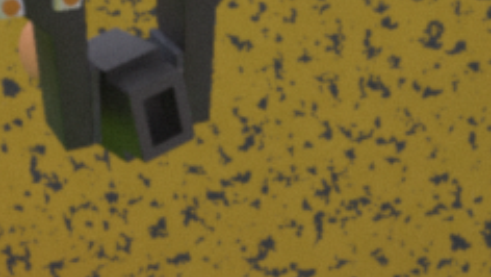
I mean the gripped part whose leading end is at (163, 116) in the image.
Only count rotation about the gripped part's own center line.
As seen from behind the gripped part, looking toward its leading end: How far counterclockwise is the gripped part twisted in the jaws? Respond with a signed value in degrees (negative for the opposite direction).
-9

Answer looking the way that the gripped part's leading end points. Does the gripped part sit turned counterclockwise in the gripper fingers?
No

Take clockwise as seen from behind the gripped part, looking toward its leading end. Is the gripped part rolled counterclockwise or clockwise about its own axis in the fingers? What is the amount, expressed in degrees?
Clockwise, 9°
